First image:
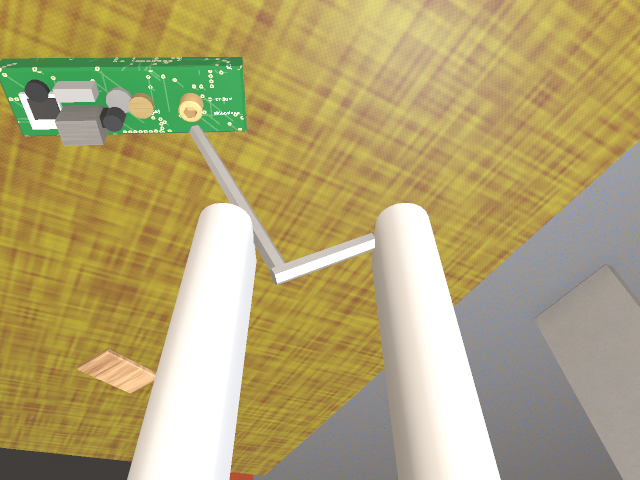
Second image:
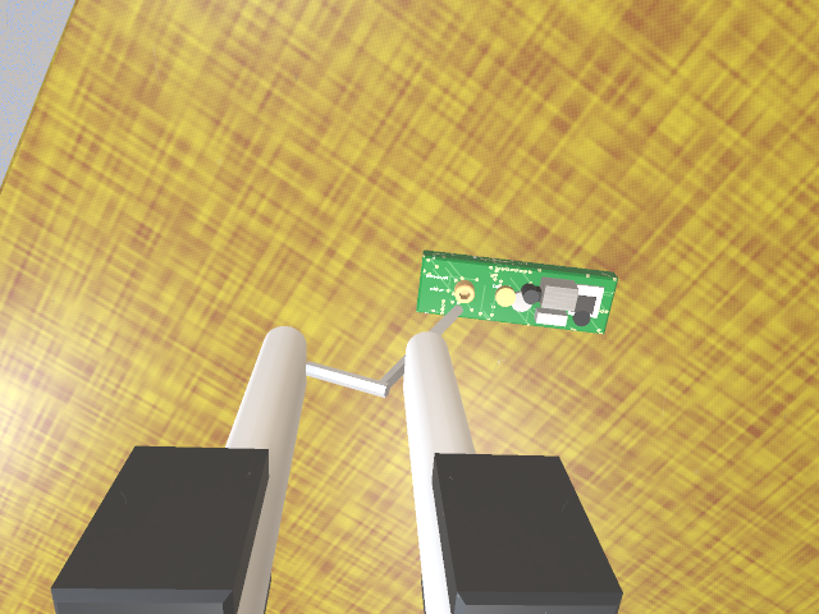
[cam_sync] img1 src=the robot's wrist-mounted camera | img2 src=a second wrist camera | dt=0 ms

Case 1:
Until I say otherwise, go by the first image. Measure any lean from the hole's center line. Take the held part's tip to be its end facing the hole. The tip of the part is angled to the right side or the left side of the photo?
It is angled to the left side.
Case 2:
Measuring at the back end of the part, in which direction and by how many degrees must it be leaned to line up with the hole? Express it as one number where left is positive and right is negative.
+19°
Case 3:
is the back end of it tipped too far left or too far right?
right
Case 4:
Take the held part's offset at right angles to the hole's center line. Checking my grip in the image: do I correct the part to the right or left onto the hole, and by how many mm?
Left, 2.1 mm
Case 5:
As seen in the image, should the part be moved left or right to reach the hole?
Left
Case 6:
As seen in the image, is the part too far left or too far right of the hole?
Too far right
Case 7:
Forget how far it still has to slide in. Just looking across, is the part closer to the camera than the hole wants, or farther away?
closer
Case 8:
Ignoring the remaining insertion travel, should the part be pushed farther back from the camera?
Yes.
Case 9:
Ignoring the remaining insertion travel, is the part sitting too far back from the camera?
No.
